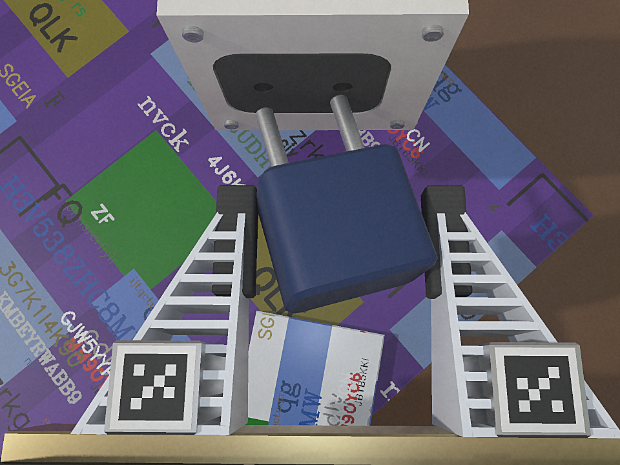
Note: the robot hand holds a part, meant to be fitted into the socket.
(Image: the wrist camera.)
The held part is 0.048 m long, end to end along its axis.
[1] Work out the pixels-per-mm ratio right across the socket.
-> 4.2

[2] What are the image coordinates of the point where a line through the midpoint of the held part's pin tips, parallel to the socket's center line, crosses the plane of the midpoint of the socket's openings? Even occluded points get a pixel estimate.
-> [301, 92]

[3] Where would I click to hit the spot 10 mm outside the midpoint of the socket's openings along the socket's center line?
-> [302, 127]

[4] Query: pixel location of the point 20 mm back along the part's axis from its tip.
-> [324, 177]

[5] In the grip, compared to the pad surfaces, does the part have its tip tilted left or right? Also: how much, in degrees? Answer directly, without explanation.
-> 16.5° left

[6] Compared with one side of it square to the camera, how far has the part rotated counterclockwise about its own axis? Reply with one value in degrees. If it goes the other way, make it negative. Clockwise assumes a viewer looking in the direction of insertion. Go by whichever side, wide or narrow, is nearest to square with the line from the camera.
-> -17.2

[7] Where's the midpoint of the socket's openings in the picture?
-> [303, 87]

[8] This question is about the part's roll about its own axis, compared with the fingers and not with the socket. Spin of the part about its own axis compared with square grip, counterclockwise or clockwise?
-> clockwise

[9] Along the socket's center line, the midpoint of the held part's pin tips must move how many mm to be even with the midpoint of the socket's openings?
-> 3.1 mm

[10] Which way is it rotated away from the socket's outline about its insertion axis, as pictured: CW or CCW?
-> CW

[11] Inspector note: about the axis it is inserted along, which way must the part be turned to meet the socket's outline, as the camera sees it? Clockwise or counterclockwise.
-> counterclockwise

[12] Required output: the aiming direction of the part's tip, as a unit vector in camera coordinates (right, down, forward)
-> [-0.28, -0.92, 0.28]

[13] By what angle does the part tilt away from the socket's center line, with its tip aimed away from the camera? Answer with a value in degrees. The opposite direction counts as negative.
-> 6.7

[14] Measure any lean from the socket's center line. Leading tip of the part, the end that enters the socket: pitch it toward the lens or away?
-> Toward the lens

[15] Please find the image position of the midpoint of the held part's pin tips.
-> [301, 104]

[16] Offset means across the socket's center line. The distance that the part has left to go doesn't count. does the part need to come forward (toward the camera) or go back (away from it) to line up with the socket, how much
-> forward, 2.8 mm

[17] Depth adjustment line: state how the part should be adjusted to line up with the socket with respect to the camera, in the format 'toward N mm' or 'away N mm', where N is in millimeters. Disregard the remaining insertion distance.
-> toward 2.8 mm

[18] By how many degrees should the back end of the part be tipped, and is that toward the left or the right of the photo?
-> 16.3°, toward the left.
